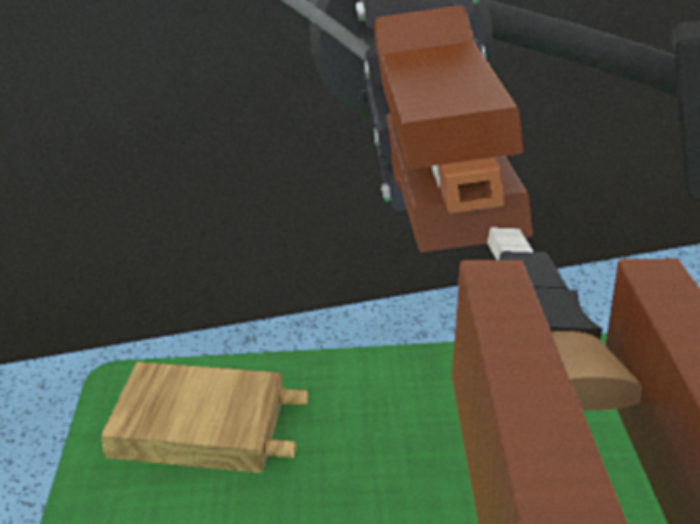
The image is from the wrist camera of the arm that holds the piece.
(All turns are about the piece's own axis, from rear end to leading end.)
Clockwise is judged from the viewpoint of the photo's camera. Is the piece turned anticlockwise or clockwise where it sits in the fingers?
Clockwise
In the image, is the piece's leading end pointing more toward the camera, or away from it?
Away
